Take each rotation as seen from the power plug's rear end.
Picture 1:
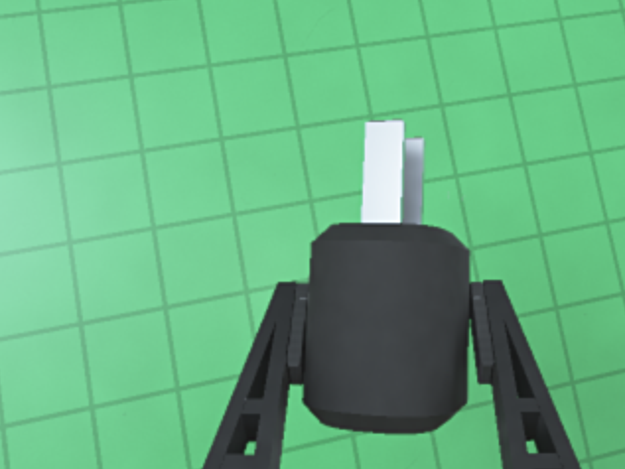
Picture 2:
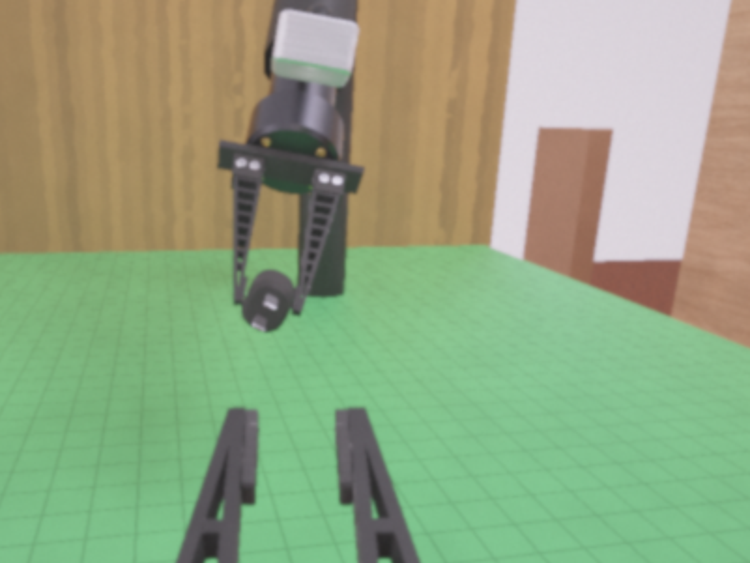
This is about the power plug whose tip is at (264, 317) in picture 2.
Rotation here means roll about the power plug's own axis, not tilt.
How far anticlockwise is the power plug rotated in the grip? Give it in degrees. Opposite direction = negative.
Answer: 17.3
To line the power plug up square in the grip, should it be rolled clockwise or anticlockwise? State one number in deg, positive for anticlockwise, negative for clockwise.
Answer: -17.3
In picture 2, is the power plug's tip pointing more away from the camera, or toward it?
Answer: Toward
